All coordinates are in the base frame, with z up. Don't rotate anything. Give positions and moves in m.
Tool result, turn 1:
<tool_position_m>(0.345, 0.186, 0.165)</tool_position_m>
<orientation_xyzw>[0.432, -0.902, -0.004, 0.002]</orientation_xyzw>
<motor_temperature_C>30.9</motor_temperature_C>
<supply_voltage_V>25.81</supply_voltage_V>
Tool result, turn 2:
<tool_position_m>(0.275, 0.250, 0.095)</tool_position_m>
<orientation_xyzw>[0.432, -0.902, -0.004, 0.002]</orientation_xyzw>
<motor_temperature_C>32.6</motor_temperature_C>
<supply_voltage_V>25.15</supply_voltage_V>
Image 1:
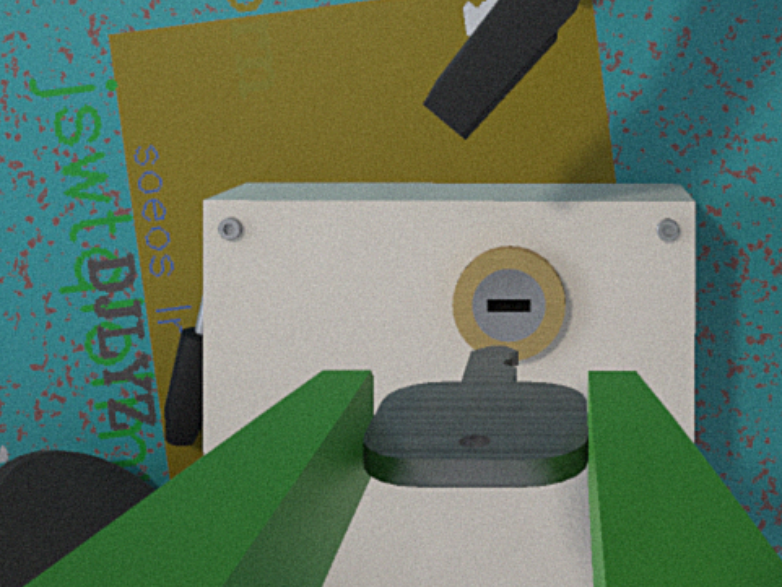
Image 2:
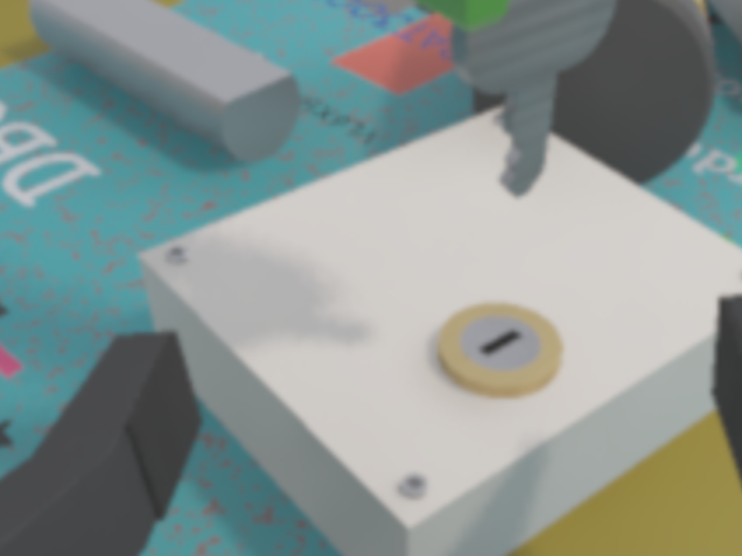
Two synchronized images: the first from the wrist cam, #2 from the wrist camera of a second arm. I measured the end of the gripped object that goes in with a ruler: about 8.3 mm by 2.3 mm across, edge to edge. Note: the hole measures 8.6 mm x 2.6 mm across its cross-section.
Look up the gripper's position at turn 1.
(0.345, 0.186, 0.165)
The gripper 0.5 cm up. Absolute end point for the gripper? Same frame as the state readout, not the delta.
(0.275, 0.250, 0.100)
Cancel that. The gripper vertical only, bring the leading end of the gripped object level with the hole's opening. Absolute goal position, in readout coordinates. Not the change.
(0.275, 0.250, 0.064)
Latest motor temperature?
32.6 C
